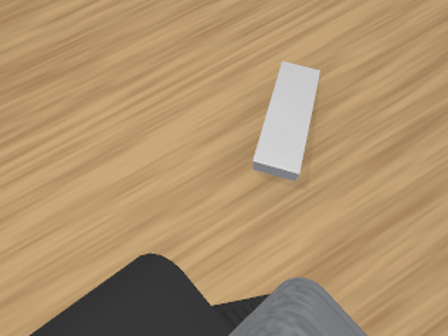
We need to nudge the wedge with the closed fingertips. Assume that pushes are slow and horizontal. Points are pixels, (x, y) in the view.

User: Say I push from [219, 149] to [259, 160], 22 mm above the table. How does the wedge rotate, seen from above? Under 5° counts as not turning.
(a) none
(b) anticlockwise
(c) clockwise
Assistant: b
